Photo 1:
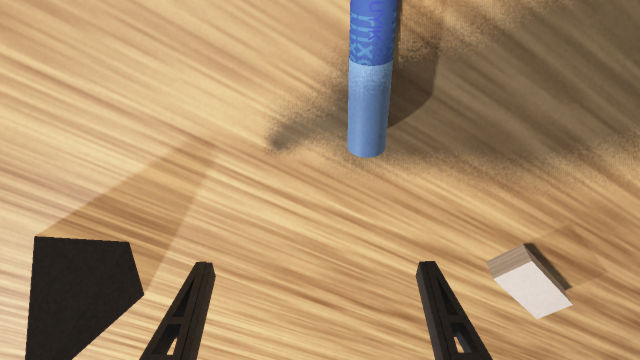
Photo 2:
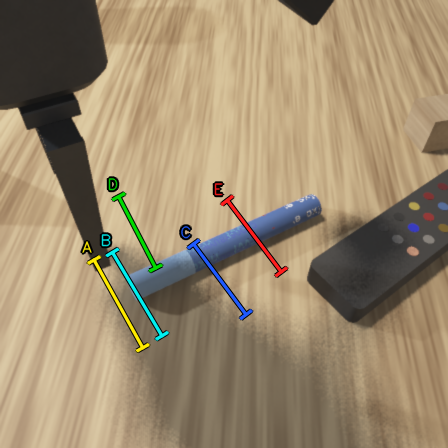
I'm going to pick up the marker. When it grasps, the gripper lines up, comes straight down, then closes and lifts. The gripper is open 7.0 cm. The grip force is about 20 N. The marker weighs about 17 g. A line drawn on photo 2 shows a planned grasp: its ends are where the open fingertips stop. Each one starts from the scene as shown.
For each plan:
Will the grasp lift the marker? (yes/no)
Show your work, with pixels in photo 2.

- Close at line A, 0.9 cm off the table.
Open fingertips: [94, 260] and [142, 347]
Way in: clear.
Between the pads: nothing. They close 0.7 cm to the side of it.
Answer: no

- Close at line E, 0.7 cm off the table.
Open fingertips: [227, 200] and [281, 271]
Way in: clear.
The fingers overlap it by 0.9 cm from their tips.
Width at the pads: 1.5 cm
Once gripped, the pads press on it head-on.
Weight: about 17 g
Center of mass: [229, 243], 1.8 cm horizontally from the middle of where it's gripped
The pads can hold that.
Answer: yes

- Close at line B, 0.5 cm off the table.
Open fingertips: [112, 252] and [161, 335]
Way in: clear.
The fingers overlap it by 1.2 cm from their tips.
Width at the pads: 1.5 cm
Once gripped, the pads press on it head-on.
Weight: about 17 g
Center of mass: [229, 243], 6.8 cm horizontally from the middle of where it's gripped
The pads can hold that.
Answer: yes
